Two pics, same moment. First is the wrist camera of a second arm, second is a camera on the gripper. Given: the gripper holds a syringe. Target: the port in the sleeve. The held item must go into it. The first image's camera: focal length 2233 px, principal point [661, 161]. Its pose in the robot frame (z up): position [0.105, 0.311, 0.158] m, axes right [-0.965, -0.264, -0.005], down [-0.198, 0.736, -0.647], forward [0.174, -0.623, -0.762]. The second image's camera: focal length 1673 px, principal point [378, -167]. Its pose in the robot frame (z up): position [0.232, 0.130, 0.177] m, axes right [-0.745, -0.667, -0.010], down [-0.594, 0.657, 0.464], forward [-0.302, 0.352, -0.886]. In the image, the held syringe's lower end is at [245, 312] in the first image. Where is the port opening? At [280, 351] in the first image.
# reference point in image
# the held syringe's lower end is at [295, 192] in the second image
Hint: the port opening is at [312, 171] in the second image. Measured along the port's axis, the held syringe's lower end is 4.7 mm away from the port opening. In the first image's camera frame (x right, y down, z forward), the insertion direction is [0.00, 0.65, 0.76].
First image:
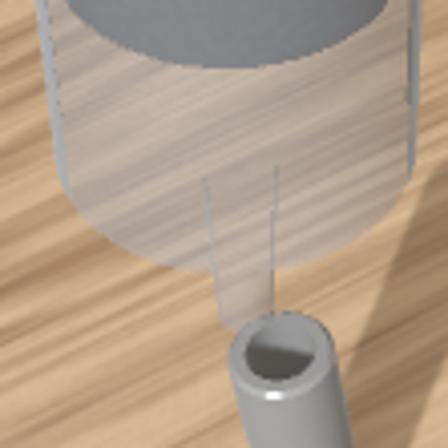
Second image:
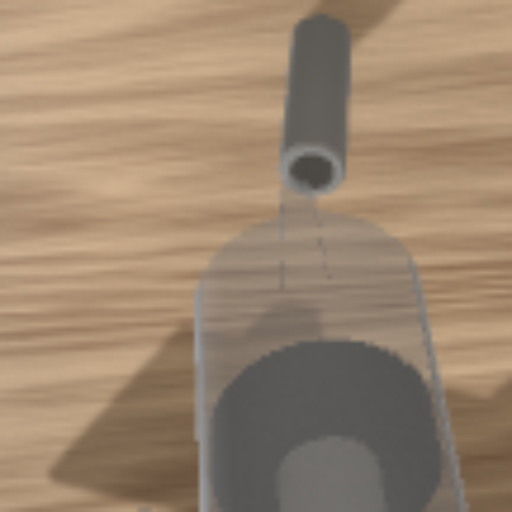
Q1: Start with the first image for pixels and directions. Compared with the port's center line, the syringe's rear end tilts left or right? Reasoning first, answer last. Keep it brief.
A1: Tip at [245, 312]
20 mm back along its center line: [237, 112]
If it were straight, that would be at [199, 126]
The difference has a component of 39.7 px right
At about 15.86 px/mm, that's 39.7 / 15.86 = 2.5 mm
Its rear end leans asin(2.5 / 20) = 7° that way, so its tip points left
So: right
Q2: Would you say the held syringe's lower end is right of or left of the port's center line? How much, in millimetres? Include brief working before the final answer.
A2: Tip at [245, 312], port at [280, 351]
Gap along the axis ≈ 4.7 mm
Pushed straight in, it lands at [255, 351]
Its miss has a component of 24.4 px left
Scale that way ≈ 14.07 px/mm
Offset = 24.4 / 14.07 = 1.7 mm
So: left, 1.7 mm
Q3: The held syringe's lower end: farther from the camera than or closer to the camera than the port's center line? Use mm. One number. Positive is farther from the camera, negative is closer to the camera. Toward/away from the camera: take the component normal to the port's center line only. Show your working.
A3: The first image: tip at [245, 312], port at [280, 351]
The second image: tip at [295, 192], port at [312, 171]
Let g be the gap along the axis, d the offset away from the first image's camera, and s the offset to the right in the first image
s ≈ -1.7 mm
In the first image it looks 3.2 mm out along the axis: 0.6 g + 0.8 d + 0.01 s = 3.2
In the second image it looks 2.4 mm out along the axis: 0.63 g - 0.77 d + 0.07 s = 2.4
Solving: g = 4.7 mm, d = 0.5 mm
So: 0.5
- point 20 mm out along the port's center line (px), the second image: [303, 296]
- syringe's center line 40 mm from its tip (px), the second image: [328, 476]
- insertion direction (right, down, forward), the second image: [0.01, -0.46, 0.89]
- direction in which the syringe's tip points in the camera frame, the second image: [-0.12, -0.45, 0.89]
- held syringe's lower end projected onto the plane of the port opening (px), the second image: [297, 165]
